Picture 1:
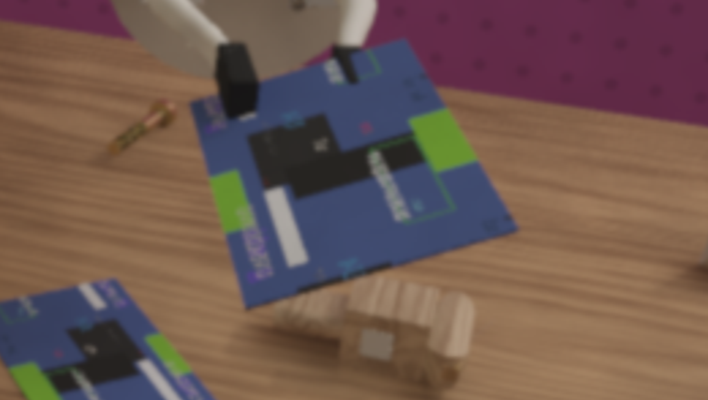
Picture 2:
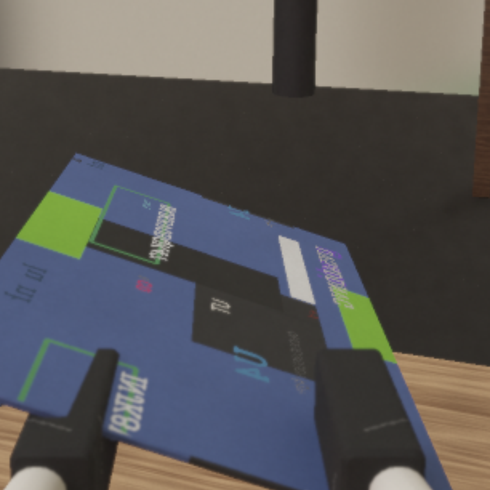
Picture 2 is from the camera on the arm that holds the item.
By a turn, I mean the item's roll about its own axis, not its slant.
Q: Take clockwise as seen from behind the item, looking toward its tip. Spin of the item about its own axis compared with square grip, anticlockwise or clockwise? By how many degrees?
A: Clockwise, 19°

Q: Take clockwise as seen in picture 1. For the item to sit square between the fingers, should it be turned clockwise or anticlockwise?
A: Clockwise

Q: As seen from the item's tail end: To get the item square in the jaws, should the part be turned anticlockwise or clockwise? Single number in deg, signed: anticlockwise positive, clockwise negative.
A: 19

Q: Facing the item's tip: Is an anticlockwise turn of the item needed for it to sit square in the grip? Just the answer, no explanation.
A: No
